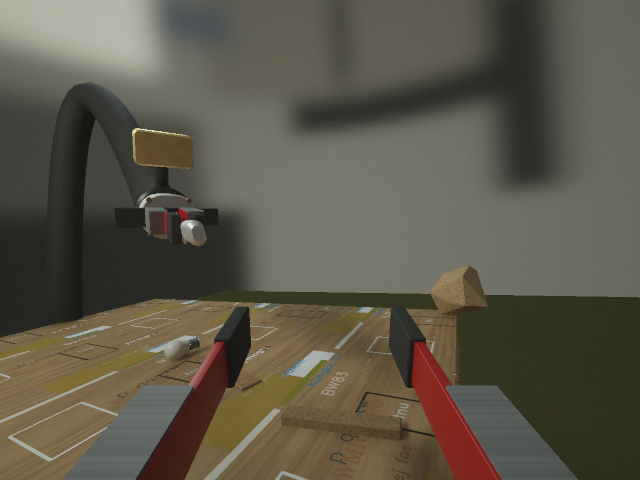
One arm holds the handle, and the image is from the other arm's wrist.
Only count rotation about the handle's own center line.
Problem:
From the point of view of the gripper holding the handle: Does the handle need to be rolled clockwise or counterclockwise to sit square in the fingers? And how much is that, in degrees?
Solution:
Counterclockwise, 13.2°

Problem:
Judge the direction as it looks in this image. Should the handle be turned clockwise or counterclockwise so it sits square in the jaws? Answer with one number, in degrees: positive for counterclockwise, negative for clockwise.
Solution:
-13.2

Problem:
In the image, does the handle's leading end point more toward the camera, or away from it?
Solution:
Toward

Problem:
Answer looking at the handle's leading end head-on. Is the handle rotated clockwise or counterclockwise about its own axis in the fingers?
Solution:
Counterclockwise

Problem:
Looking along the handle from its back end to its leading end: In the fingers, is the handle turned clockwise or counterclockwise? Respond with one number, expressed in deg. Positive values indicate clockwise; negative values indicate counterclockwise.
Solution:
+13.2
